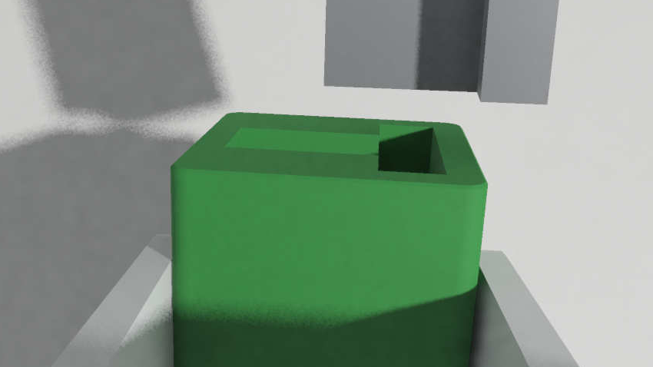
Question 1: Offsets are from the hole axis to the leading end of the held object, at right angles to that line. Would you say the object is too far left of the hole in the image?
No
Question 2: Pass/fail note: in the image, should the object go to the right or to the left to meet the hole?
To the left
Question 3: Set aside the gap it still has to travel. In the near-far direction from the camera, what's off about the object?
It's too far from the camera.
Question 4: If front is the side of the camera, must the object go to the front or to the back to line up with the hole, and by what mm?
To the front, 6.0 mm.
